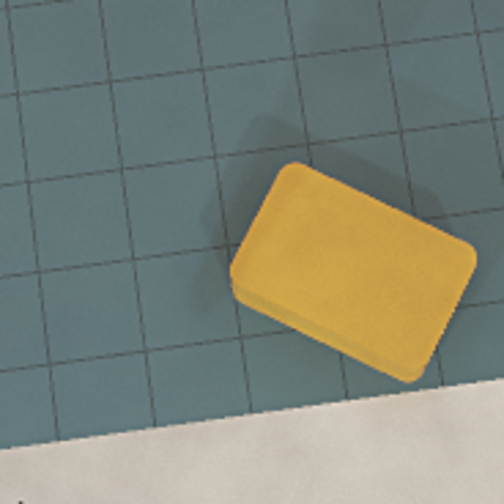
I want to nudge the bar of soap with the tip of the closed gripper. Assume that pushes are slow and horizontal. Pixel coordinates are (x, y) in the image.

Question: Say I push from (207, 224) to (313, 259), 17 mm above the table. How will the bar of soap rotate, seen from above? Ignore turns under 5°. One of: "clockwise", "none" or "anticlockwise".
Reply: none
